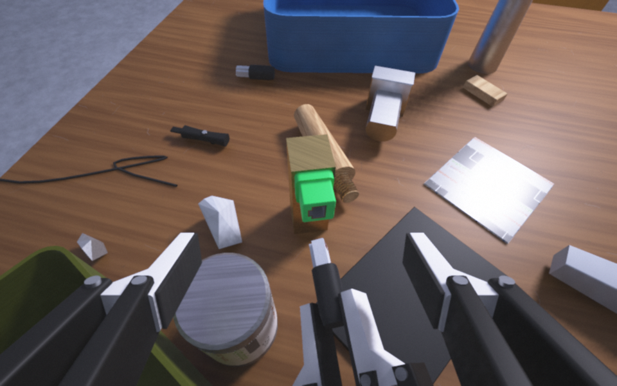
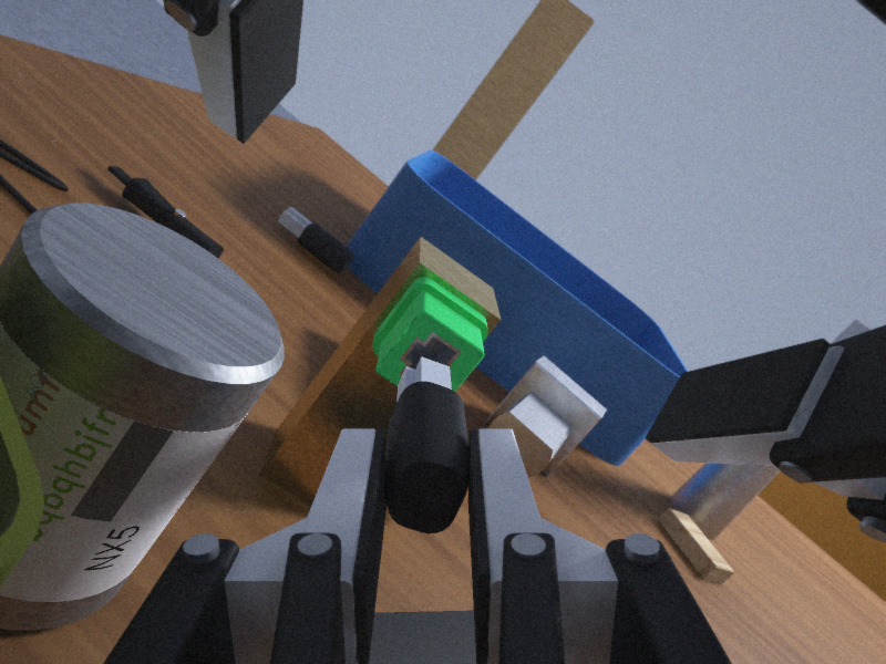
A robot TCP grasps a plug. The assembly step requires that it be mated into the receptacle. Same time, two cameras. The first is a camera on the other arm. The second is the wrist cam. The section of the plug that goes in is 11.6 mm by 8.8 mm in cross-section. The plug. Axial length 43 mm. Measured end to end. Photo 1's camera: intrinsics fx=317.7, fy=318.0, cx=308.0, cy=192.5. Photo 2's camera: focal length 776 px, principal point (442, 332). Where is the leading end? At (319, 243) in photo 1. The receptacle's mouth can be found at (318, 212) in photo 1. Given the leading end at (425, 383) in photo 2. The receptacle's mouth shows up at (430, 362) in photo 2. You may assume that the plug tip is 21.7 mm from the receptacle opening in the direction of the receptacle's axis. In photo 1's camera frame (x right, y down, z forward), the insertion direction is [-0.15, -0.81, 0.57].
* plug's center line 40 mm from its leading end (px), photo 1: (335, 317)
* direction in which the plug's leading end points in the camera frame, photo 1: [-0.17, -0.81, 0.56]
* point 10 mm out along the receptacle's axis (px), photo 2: (430, 379)
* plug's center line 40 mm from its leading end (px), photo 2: (427, 487)
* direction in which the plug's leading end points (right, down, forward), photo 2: [-0.03, -0.38, 0.92]
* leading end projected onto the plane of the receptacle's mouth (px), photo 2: (425, 346)
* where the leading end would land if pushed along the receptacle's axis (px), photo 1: (313, 210)
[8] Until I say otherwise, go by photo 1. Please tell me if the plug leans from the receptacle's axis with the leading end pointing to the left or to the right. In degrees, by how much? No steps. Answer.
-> left, 1.3°
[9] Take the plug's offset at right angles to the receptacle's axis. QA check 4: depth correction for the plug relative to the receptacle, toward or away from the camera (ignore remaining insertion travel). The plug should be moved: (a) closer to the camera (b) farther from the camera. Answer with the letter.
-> b
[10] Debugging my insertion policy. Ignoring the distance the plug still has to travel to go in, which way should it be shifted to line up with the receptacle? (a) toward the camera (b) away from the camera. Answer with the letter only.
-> b
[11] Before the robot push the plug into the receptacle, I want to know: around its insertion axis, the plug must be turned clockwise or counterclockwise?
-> Clockwise
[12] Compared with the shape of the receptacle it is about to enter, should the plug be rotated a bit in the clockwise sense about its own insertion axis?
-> Yes
